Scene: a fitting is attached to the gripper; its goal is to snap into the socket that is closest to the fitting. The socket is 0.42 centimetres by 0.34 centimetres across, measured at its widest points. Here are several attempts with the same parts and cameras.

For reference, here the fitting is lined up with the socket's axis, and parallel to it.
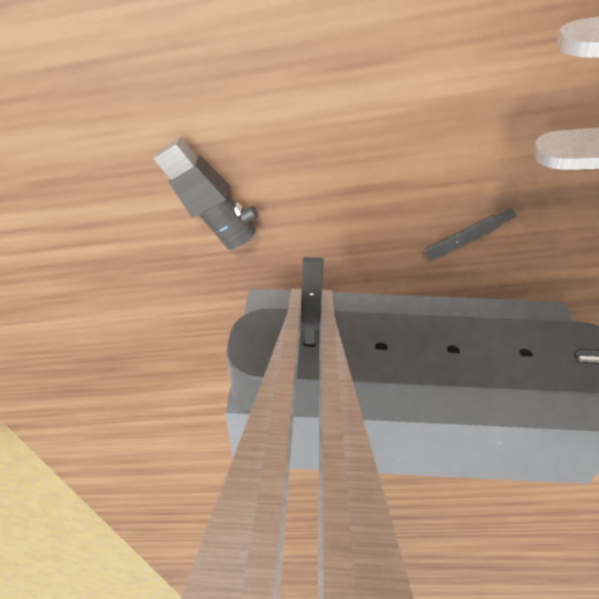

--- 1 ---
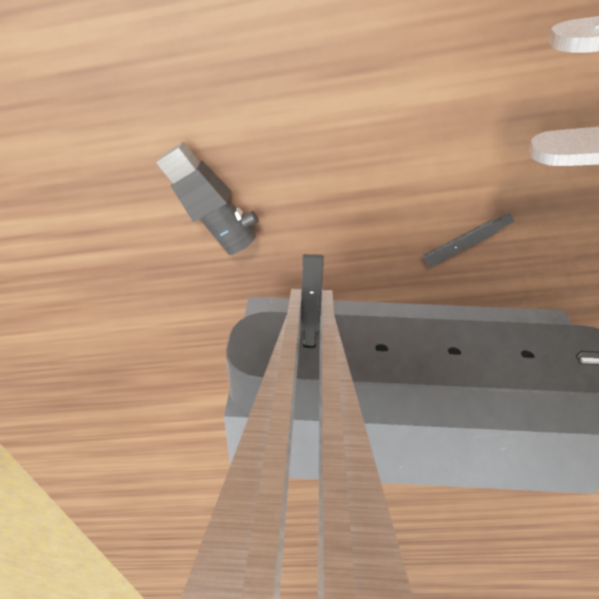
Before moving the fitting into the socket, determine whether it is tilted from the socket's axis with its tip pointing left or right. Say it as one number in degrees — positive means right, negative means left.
0
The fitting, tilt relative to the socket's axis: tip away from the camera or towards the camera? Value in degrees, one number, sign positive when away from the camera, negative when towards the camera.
0
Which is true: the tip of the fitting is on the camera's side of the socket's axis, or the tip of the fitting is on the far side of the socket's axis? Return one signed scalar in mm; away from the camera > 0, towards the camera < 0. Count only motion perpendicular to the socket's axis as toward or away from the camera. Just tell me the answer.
0
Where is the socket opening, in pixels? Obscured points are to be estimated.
(309, 345)
